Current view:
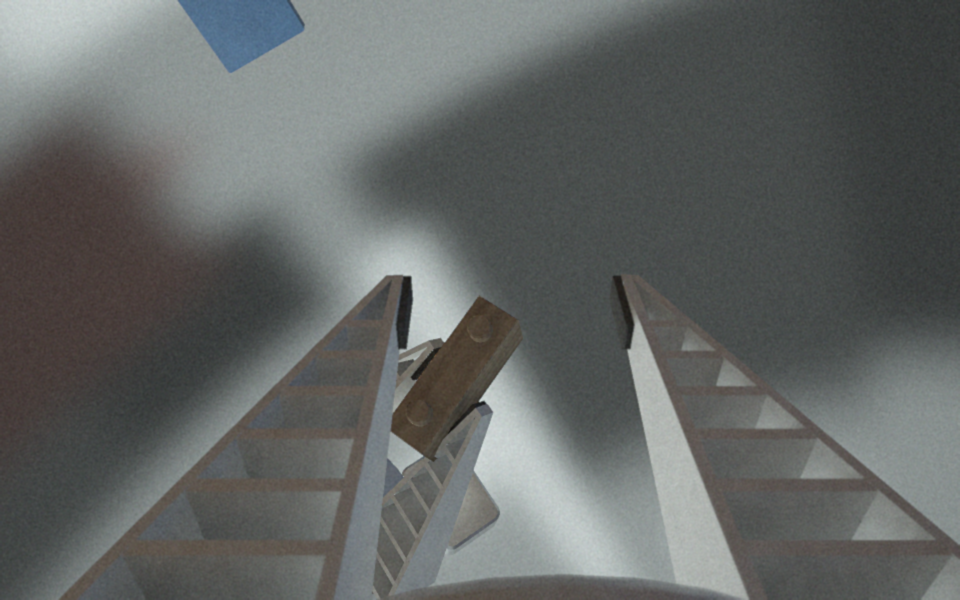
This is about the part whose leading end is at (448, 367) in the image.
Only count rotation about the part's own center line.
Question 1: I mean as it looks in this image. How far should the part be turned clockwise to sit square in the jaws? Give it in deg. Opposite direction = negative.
19.9
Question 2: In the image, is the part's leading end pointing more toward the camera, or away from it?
toward
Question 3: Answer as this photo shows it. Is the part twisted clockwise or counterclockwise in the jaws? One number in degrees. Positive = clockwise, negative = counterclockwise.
-19.9
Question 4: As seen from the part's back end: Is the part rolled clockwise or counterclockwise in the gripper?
clockwise
